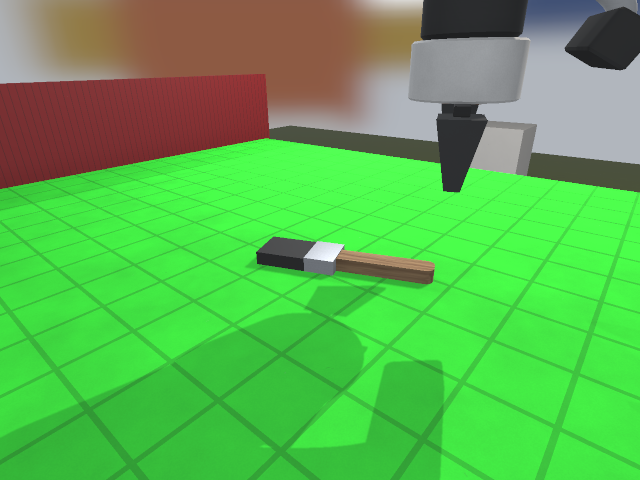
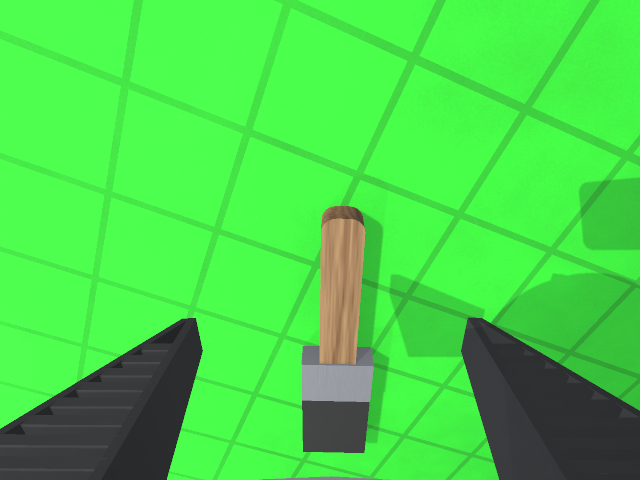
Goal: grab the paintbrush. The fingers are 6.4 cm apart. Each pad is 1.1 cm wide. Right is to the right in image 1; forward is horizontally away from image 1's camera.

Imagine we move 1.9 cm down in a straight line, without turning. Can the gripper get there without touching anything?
Yes.
